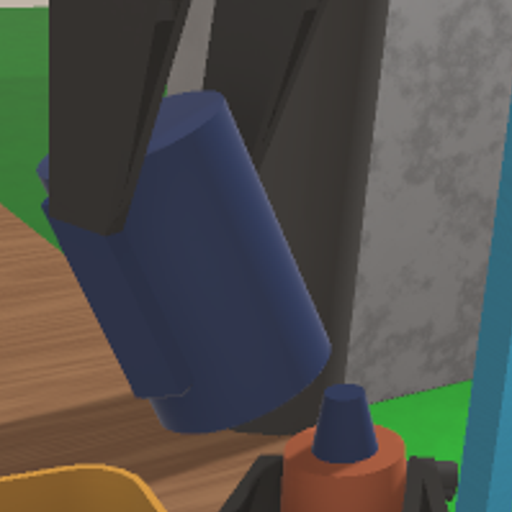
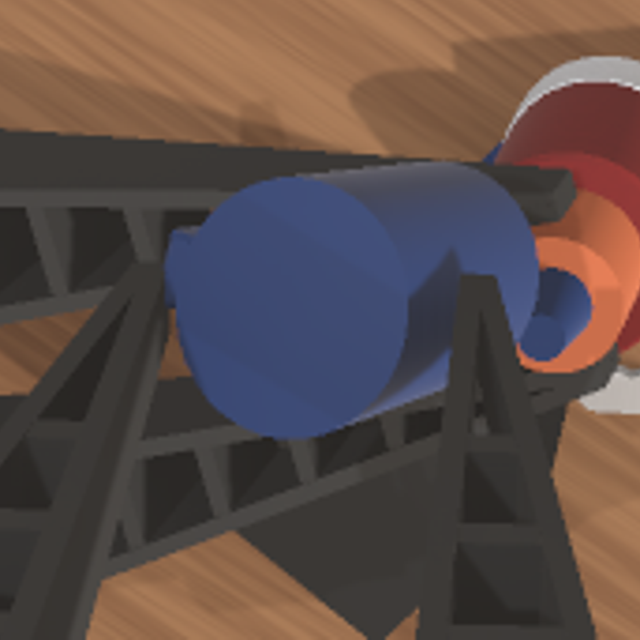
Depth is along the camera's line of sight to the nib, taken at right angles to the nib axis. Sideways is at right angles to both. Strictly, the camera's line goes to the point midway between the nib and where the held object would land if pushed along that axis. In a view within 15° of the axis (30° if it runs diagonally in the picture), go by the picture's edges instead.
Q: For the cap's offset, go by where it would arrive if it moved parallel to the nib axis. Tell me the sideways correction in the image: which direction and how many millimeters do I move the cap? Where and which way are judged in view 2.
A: Right, 11.3 mm
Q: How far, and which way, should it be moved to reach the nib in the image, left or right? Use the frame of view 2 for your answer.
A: 11.3 mm right
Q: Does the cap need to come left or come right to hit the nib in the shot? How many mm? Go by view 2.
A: Right, 11.3 mm
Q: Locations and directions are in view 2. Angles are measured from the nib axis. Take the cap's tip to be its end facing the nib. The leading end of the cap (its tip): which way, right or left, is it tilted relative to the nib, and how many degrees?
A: Right, 16°
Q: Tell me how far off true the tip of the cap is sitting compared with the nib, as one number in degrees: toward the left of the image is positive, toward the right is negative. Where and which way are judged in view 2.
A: -16°
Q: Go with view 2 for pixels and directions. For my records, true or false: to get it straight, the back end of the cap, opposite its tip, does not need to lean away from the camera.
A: False
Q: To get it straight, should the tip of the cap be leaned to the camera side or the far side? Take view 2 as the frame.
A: Lean it 13° to the camera side.
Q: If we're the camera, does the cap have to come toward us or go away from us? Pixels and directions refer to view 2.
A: away from us
